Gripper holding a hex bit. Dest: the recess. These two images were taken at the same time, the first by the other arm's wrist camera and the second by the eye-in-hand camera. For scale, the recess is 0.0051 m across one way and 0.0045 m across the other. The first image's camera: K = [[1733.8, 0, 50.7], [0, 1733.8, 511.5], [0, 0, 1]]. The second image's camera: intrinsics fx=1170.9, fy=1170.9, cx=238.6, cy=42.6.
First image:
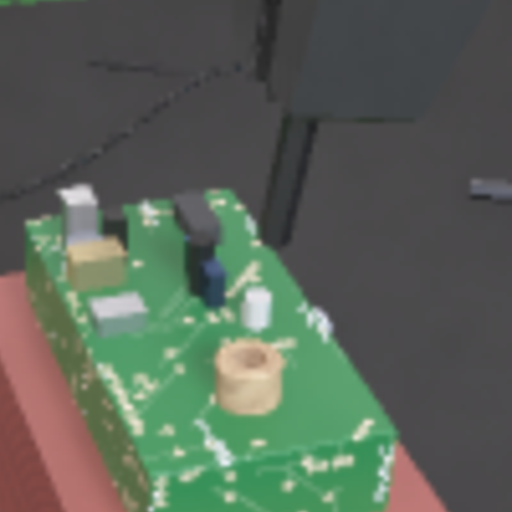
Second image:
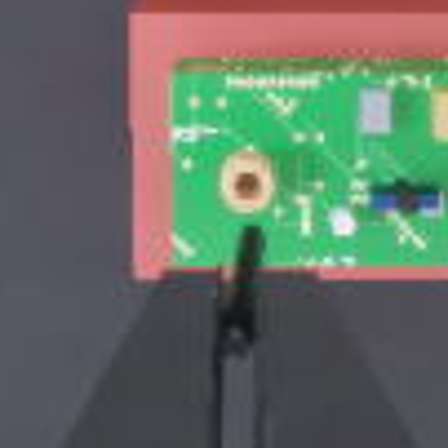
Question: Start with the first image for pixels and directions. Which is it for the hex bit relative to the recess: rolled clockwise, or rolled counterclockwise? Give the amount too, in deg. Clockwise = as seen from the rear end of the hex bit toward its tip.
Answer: Hard to tell from this view: probably between 31° clockwise and 8° counterclockwise. I'd look again from closer, or from another side.
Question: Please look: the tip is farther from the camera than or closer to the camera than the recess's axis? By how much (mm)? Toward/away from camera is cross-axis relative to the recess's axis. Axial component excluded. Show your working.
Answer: The first image: tip at [272, 242], recess at [249, 357]
The second image: tip at [252, 235], recess at [247, 186]
Let g be the gap along the axis, d the offset away from the first image's camera, and s the offset to the right in the first image
s ≈ 1.9 mm
In the first image it looks 14.4 mm out along the axis: 0.82 g + 0.58 d = 14.4
In the second image it looks 0.5 mm across the axis (right is positive): 0.92 d - 0.4 s = 0.5
Solving: g = 16.6 mm, d = 1.4 mm
Answer: Farther, 1.4 mm
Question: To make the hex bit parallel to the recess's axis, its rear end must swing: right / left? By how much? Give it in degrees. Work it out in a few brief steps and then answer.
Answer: Tip at [272, 242]
10 mm back along its center line: [288, 172]
If it were straight, that would be at [277, 170]
The difference has a component of 11.3 px right
At about 8.39 px/mm, that's 11.3 / 8.39 = 1.3 mm
Its rear end leans asin(1.3 / 10) = 7° that way, so its tip points left
Answer: Left, 7°
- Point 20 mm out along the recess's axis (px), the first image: [257, 223]
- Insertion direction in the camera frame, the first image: [0.02, 0.76, 0.65]
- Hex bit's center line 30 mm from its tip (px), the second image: [236, 342]
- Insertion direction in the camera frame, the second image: [0.00, -0.17, 0.99]
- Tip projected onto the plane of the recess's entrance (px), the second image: [251, 200]
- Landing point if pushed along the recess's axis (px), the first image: [264, 352]
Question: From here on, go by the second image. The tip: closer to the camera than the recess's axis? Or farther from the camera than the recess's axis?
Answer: Farther
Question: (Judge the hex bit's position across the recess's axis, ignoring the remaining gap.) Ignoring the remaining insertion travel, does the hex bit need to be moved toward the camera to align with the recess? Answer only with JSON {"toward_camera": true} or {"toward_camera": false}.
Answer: {"toward_camera": true}
